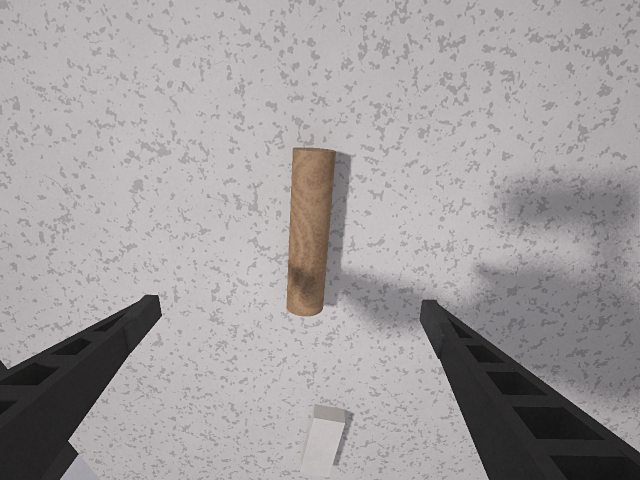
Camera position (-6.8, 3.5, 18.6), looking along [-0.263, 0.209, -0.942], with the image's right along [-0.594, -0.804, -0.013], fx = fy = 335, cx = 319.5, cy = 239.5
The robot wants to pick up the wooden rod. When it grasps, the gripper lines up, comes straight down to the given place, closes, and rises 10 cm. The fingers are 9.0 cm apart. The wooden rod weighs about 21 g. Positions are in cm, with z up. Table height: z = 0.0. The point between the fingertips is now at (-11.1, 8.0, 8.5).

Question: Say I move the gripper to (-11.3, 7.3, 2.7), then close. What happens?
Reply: The fingers miss it, and close on air.
